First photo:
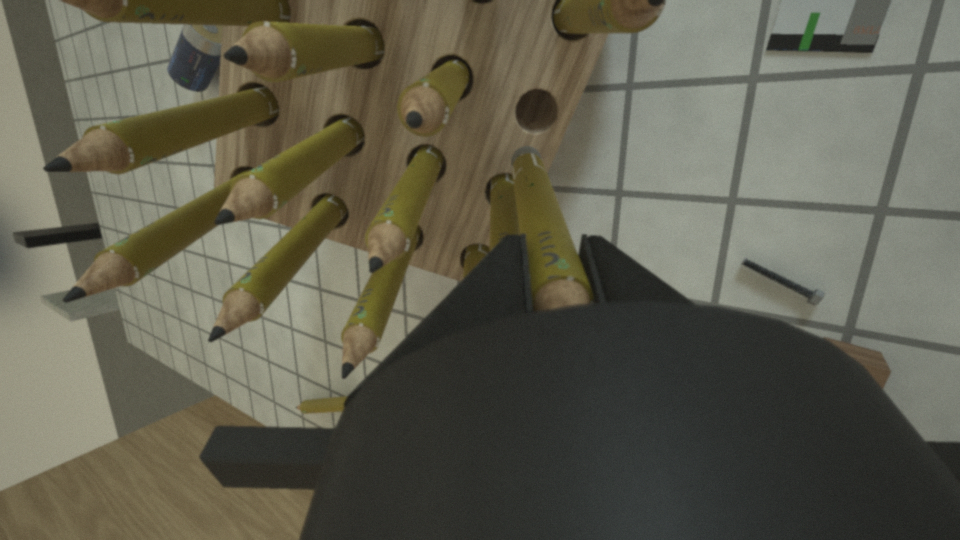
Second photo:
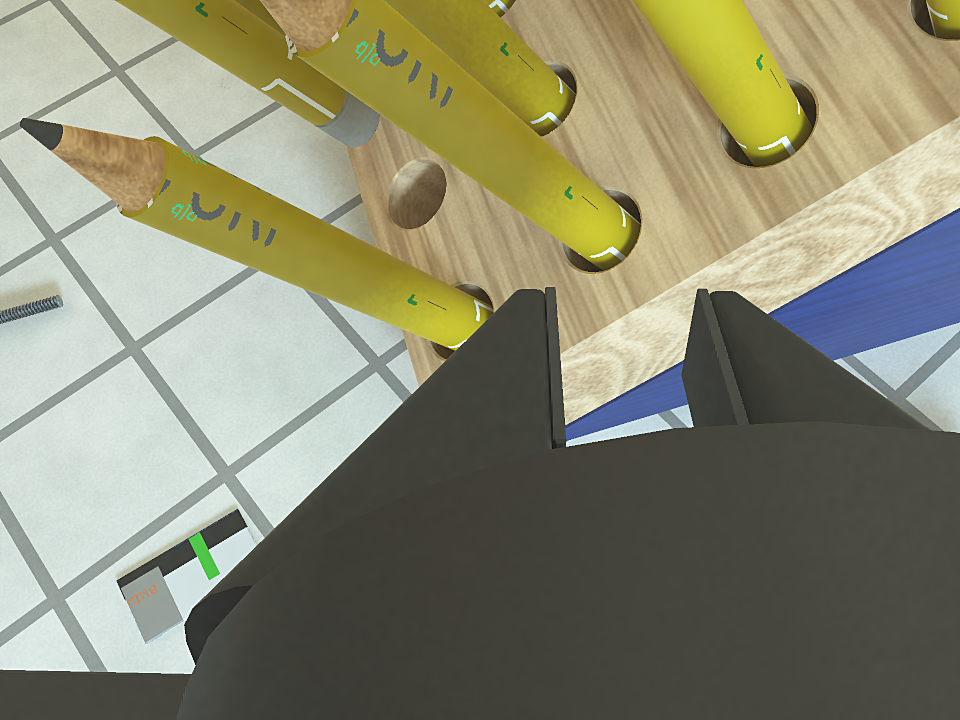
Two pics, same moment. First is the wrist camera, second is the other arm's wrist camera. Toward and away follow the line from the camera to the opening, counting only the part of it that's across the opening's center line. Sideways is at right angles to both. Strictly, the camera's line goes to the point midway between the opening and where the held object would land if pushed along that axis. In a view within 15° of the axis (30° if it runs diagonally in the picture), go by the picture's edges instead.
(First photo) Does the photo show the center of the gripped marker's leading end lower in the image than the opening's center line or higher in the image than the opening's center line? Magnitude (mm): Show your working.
Leading end at (526, 160), opening at (536, 111)
Gap along the axis ≈ 11.5 mm
Pushed straight in, it lands at (524, 154)
Its miss has a component of 42.9 px down in the image
Scale that way ≈ 2.2 px/mm
Offset = 42.9 / 2.2 = 19.5 mm
Final answer: lower, 19.5 mm

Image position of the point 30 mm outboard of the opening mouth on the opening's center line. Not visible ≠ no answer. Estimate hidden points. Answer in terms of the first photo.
(542, 123)

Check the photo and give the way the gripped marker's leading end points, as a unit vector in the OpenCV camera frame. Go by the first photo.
[0.03, -0.48, 0.88]

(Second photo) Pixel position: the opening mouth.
(415, 193)

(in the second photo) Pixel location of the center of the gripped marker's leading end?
(362, 124)

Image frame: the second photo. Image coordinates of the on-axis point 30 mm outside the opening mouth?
(336, 144)

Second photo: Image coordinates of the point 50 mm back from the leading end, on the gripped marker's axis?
(208, 21)

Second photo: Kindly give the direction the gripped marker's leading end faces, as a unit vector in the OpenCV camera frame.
[0.56, 0.23, 0.80]

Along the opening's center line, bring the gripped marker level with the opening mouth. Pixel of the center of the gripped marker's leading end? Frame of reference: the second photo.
(390, 143)
